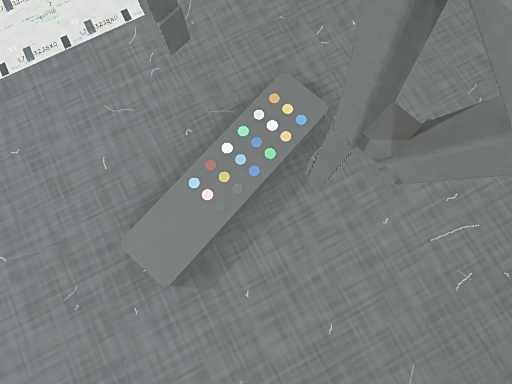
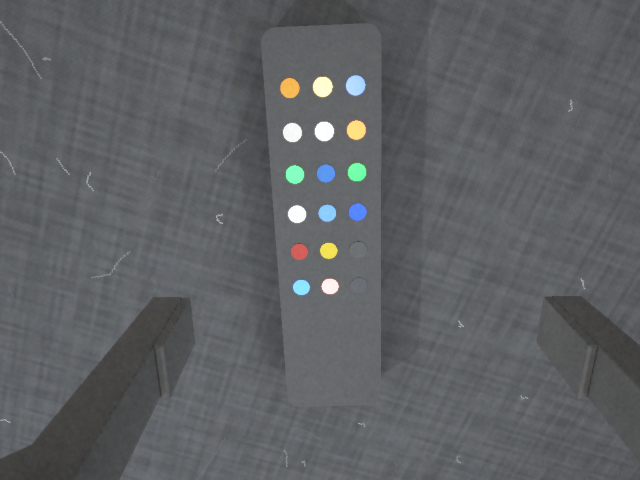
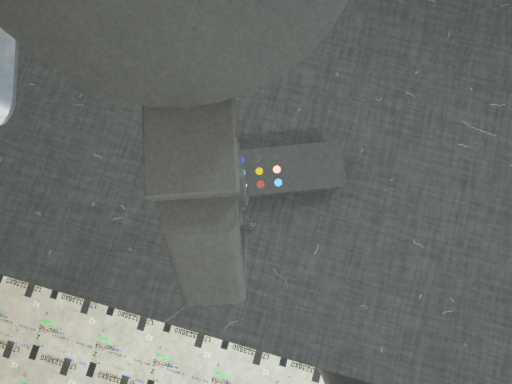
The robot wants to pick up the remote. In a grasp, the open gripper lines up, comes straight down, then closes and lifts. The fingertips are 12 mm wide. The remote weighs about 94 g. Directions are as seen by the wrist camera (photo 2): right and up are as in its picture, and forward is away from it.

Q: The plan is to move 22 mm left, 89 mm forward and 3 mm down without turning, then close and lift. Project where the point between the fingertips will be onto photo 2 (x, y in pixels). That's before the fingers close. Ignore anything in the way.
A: [292, 292]

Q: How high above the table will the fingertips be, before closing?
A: 24 mm

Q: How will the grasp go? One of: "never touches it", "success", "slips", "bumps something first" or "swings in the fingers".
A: never touches it
